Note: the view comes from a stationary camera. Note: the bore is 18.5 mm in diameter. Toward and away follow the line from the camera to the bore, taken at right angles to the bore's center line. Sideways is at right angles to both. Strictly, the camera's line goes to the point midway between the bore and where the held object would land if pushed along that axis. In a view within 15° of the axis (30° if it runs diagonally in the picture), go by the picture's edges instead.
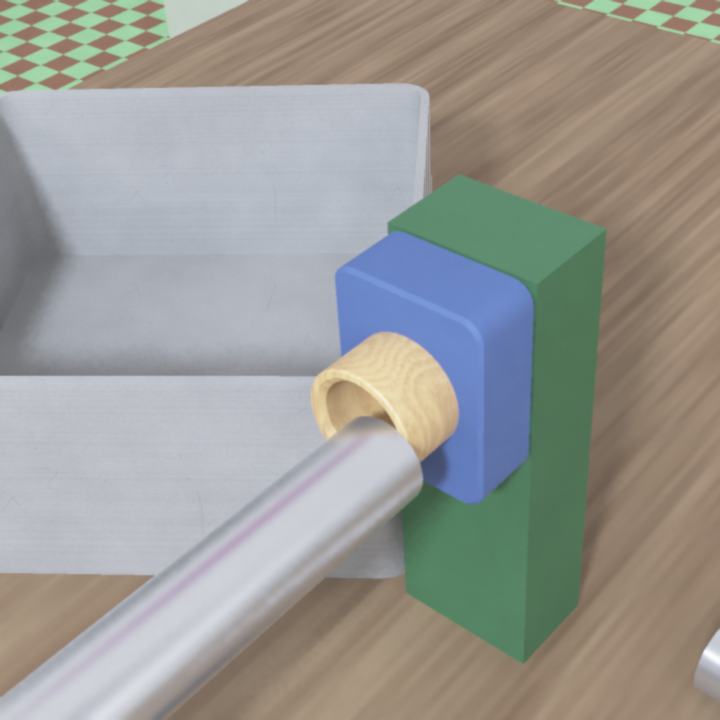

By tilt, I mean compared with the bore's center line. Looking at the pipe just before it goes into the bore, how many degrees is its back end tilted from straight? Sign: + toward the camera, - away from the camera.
+3°

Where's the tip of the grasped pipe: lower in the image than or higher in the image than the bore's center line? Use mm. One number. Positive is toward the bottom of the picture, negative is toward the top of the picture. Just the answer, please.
7

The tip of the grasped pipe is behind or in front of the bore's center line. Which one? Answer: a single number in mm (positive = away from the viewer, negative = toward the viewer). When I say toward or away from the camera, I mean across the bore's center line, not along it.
-1

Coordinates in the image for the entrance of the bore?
(358, 427)

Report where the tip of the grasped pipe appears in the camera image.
(382, 458)

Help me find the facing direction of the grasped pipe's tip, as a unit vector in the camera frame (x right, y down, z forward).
[0.63, -0.48, 0.61]

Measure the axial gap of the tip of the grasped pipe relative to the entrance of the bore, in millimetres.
1 mm

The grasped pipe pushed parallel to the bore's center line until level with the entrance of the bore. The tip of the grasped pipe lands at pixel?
(385, 457)

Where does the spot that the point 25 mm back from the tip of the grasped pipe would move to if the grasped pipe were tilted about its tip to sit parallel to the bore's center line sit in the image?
(288, 537)
